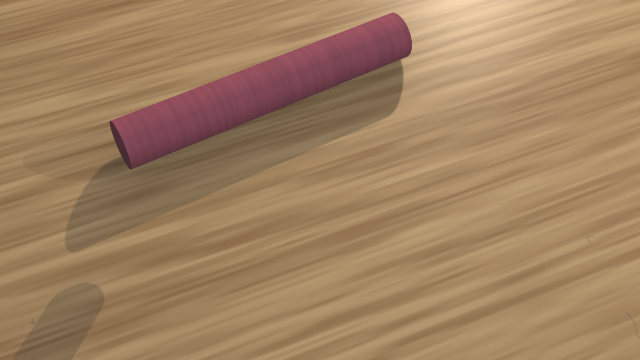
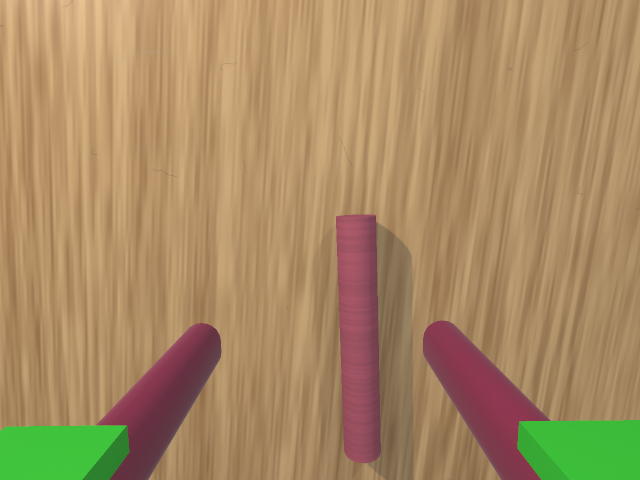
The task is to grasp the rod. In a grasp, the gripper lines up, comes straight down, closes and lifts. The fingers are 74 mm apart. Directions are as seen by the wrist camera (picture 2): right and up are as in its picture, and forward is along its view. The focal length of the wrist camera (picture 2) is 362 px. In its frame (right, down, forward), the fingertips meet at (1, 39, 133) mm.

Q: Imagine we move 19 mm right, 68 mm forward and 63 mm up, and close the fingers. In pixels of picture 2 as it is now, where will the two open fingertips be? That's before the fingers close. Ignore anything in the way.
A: (288, 196) and (422, 194)

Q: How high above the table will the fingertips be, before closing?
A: 10 mm

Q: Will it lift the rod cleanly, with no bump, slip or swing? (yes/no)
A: no

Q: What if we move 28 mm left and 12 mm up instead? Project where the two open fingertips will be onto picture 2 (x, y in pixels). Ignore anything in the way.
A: (144, 312) and (346, 310)

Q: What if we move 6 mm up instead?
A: (221, 330) and (422, 327)

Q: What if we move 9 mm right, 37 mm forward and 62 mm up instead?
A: (261, 191) and (419, 189)

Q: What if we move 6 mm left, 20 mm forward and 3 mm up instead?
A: (219, 325) and (394, 323)

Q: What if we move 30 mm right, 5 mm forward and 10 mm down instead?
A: (304, 367) and (498, 365)

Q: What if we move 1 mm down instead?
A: (221, 349) and (422, 347)
